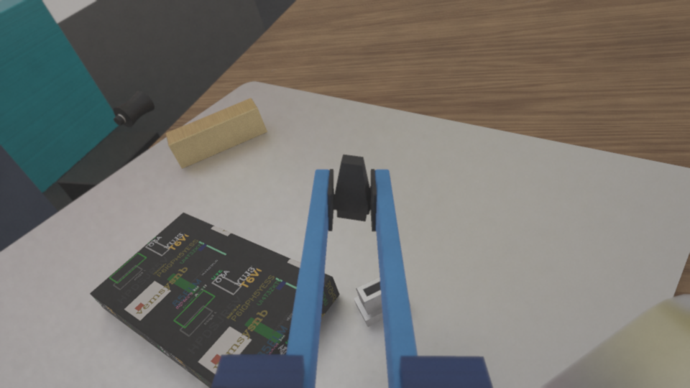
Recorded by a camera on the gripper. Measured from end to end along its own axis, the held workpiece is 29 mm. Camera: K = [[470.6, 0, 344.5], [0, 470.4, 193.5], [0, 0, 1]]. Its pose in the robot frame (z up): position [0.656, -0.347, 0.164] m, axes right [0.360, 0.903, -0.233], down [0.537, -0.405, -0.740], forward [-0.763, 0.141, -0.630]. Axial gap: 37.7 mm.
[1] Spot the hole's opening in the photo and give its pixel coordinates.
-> [377, 286]
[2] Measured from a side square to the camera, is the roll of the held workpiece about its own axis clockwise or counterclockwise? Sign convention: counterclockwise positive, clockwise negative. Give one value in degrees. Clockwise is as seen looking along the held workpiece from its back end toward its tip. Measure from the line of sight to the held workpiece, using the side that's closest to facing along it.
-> -10
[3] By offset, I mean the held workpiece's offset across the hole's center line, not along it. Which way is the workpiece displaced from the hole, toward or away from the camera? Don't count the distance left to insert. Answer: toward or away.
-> away
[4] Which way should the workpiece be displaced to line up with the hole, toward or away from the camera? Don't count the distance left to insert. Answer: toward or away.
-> toward
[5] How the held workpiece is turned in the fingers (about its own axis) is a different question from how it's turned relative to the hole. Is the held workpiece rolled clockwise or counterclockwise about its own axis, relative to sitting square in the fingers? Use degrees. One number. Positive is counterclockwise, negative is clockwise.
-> -10
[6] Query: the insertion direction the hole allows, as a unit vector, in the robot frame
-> [0.00, 0.00, -1.00]
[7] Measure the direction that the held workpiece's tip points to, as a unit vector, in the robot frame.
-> [-0.23, -0.14, -0.96]
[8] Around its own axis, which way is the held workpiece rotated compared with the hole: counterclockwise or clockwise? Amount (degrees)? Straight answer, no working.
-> 34 degrees clockwise
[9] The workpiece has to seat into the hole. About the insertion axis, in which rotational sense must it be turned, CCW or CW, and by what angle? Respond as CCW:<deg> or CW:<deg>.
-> CCW:34
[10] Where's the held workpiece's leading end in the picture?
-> [352, 216]
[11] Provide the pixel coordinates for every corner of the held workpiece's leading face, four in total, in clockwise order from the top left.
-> [339, 210], [366, 214], [365, 221], [337, 217]
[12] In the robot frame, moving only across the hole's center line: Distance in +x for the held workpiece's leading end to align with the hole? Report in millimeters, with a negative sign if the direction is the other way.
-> 3.8
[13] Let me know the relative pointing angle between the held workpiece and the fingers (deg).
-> 69
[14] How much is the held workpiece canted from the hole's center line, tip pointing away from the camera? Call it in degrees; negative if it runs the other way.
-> 12
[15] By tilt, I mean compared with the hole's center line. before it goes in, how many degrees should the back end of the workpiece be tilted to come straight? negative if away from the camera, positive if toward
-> -12°
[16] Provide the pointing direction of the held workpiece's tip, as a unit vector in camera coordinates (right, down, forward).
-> [0.01, 0.64, 0.76]
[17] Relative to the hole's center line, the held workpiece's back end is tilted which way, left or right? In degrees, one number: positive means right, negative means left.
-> 11
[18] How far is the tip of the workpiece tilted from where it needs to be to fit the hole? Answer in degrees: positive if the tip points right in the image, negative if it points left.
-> -11°
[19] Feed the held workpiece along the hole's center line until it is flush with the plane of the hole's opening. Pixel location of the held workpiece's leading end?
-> [372, 281]
